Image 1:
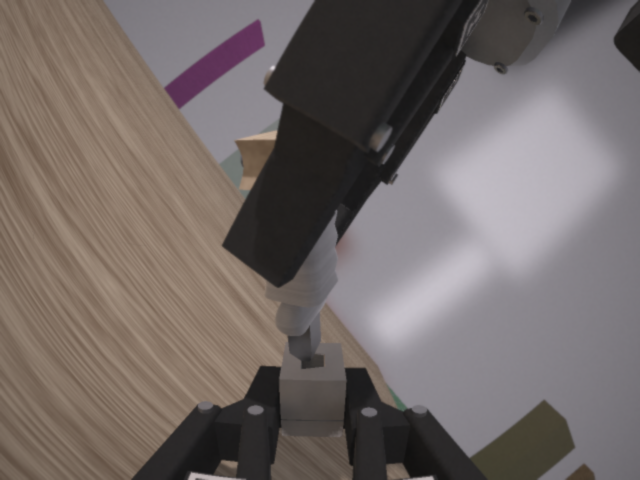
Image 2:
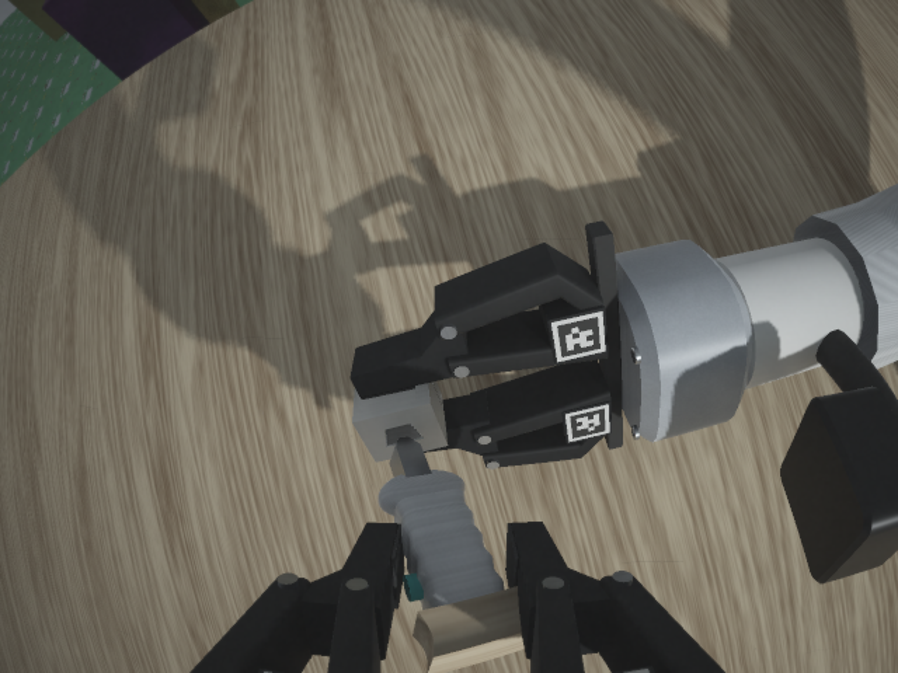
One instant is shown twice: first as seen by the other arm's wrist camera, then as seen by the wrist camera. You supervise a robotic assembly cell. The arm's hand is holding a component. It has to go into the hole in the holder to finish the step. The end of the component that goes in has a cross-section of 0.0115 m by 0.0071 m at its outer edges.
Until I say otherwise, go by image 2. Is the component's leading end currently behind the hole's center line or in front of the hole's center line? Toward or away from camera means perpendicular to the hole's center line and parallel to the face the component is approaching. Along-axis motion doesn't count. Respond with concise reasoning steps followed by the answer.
Image 2: leading end at (403, 440), hole at (401, 434)
Image 1: leading end at (307, 357), hole at (313, 359)
Let g be the gap along the axis, d the offset away from image 2's camera, and s the offset to the right in image 2
s ≈ 0.5 mm
In image 2 it looks 1.8 mm out along the axis: 0.74 g + 0.67 d = 1.8
In image 1 it looks -1.8 mm across the axis (right is positive): -0.95 d - 0.3 s = -1.8
Solving: g = 0.9 mm, d = 1.7 mm
Answer: Behind
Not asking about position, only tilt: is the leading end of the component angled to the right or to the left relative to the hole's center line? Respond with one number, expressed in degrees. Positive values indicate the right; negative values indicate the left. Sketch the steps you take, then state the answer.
Leading end at (403, 440)
50 mm back along its center line: (453, 576)
If it were straight, that would be at (409, 583)
The difference has a component of 43.7 px to the right
At about 3.9 px/mm, that's 43.7 / 3.9 = 11.2 mm
Its tail end leans asin(11.2 / 50) = 13° that way, so its leading end points to the left
Answer: -13
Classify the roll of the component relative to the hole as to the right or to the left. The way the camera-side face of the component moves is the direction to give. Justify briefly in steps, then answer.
Across its leading end, its midline runs from (396, 441) to (410, 439)
Matched to the hole, that would run from (396, 443) to (409, 437)
So it's rolled about 23° to the right
Answer: Right
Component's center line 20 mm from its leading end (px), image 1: (303, 309)
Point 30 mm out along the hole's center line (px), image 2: (404, 513)
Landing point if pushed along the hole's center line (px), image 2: (403, 438)
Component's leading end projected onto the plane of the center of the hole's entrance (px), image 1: (307, 359)
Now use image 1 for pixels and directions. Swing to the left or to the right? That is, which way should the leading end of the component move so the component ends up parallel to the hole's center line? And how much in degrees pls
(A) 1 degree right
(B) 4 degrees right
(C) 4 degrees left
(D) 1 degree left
C
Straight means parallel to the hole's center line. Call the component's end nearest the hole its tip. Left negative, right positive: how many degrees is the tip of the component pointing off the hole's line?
4°
